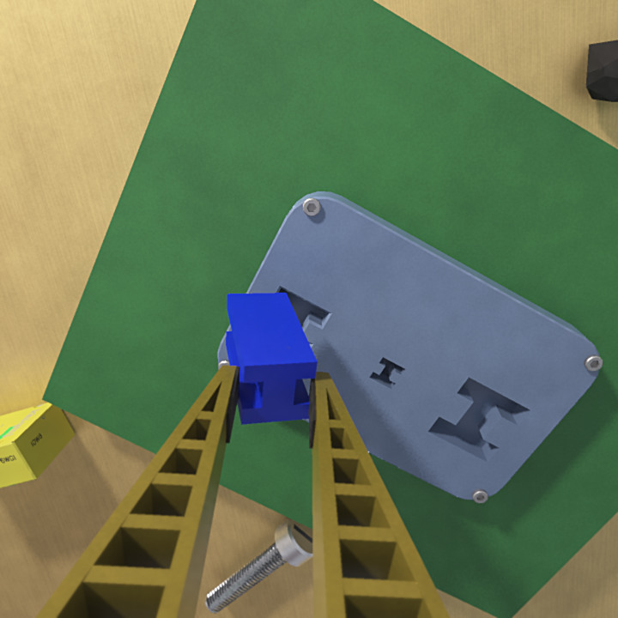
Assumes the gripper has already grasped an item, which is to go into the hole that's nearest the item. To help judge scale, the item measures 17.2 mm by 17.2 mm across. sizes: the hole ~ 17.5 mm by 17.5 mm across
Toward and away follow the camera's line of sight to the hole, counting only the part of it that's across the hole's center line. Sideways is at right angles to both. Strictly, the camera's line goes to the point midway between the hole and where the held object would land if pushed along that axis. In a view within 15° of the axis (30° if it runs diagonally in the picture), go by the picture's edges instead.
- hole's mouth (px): [292, 323]
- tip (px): [255, 319]
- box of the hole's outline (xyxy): [259, 289, 326, 355]
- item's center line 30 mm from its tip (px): [274, 378]
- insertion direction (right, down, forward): [0.08, -0.35, 0.93]
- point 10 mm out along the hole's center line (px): [288, 335]
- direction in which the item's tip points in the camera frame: [-0.24, -0.48, 0.84]
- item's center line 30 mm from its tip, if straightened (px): [234, 364]

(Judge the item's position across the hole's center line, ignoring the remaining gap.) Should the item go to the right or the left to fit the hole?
It should go to the right.

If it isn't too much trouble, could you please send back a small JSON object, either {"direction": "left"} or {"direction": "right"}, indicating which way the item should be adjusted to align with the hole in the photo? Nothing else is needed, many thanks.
{"direction": "right"}

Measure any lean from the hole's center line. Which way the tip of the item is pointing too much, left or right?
It points too much to the left.

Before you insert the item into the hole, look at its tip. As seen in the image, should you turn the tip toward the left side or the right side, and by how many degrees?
The right side, 20.4 degrees

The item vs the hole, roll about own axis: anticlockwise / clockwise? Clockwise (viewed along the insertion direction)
anticlockwise

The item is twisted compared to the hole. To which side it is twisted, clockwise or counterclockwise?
Counterclockwise

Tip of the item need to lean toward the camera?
No

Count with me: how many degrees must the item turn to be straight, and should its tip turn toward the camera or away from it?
2.1 degrees, away from the camera.

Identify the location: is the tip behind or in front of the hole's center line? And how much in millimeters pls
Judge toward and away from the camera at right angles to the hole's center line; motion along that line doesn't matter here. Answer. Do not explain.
in front, 2.7 mm

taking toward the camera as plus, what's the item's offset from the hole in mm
+2.7 mm
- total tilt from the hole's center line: 20.5 degrees
